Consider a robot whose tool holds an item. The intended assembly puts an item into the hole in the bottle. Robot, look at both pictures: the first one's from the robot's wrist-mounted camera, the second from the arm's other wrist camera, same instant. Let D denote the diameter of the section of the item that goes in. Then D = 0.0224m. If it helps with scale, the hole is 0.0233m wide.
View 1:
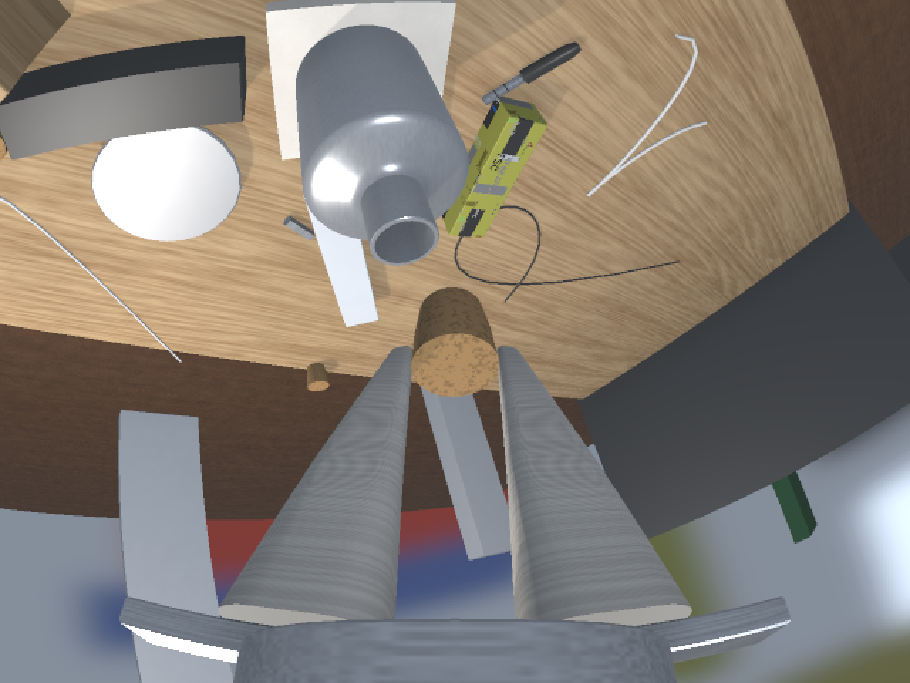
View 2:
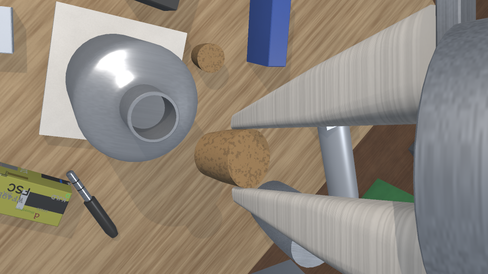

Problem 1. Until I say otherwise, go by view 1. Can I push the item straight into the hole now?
Not yet. Tilt the item's tail end 9° right and 20° away from the camera, pivoting on its leading end. Move the item 8.0 mm left and 14.1 mm away from the camera. Then guide it straight in.
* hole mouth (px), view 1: x=405, y=242
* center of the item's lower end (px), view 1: x=451, y=313
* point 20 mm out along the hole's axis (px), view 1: x=416, y=283
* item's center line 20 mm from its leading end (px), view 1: x=454, y=358
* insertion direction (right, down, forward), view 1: [-0.26, -0.84, 0.48]
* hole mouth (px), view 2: x=154, y=117
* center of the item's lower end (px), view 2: x=211, y=154
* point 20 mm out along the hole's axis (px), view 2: x=164, y=127
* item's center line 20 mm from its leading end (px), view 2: x=243, y=157
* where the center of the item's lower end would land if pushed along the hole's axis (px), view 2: x=181, y=129
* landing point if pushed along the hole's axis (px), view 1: x=418, y=211
